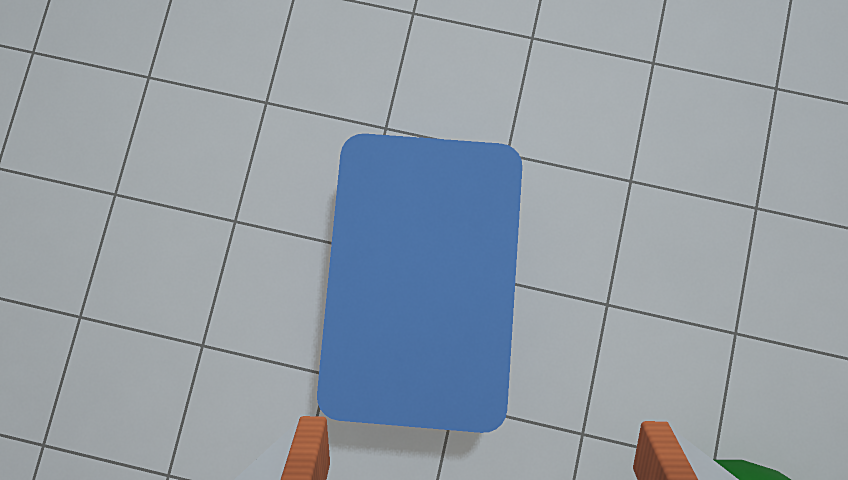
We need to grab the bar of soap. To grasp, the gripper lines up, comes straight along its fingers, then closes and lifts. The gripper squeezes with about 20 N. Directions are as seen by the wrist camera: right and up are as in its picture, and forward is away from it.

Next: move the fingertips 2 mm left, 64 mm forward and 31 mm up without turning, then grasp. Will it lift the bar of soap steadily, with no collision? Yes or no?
No
